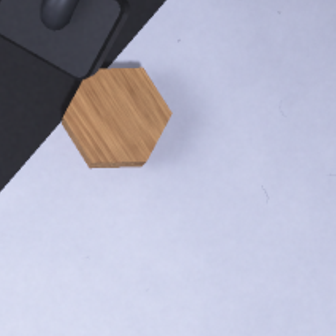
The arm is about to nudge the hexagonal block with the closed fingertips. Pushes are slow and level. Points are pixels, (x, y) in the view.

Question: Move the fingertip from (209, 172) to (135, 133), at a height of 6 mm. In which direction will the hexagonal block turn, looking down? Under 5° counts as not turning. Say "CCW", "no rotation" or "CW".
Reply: no rotation
